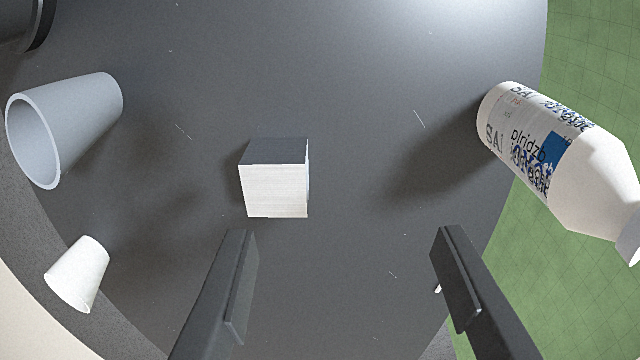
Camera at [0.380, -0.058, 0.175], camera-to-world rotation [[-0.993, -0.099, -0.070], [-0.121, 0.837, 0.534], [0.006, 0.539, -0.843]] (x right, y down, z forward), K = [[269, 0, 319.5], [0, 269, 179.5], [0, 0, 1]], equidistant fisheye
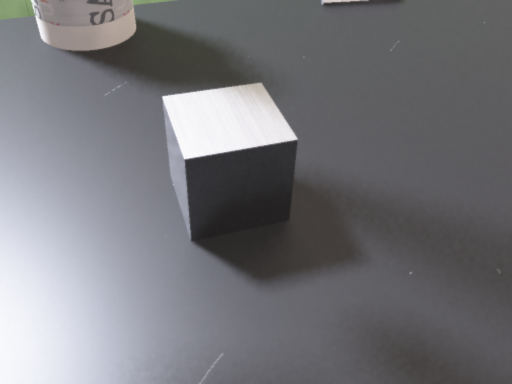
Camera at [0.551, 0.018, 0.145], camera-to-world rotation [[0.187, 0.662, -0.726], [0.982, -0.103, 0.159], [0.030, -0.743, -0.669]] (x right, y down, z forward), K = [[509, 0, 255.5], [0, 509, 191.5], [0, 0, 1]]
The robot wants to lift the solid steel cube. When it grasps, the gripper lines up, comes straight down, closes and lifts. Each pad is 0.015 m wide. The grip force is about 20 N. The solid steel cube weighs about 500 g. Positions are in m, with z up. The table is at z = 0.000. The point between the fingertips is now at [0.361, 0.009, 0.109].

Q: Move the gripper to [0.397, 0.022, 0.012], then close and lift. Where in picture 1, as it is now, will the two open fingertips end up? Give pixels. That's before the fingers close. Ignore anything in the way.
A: [233, 148] and [327, 146]

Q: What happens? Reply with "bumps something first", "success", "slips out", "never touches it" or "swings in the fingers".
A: success

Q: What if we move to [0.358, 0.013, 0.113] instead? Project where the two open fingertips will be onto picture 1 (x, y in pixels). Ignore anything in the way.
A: [262, 260] and [439, 255]

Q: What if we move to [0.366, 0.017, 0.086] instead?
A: [255, 218] and [401, 216]
